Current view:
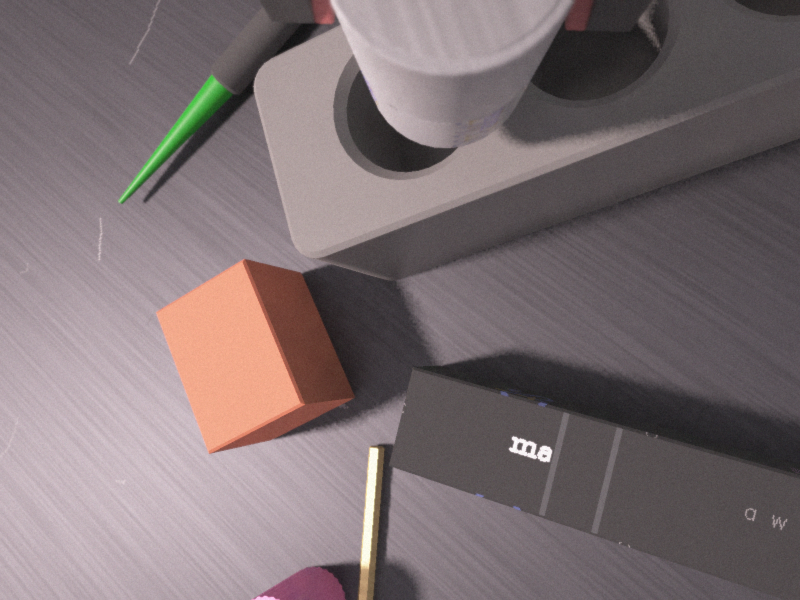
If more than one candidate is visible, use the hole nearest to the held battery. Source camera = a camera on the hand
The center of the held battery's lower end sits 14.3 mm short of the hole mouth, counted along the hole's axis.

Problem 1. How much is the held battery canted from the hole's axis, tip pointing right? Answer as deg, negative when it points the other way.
-16

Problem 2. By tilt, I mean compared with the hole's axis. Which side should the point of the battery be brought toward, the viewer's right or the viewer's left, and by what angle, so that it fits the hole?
The viewer's right, 16°

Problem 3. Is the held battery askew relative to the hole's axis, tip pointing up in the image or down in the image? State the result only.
up

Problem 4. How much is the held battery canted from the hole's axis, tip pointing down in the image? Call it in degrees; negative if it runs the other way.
-9
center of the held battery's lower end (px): [446, 68]
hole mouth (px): [407, 99]
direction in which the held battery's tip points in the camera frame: [0.05, -0.08, 1.00]
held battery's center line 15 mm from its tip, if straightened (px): [418, 27]
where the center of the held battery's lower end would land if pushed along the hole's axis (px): [468, 98]
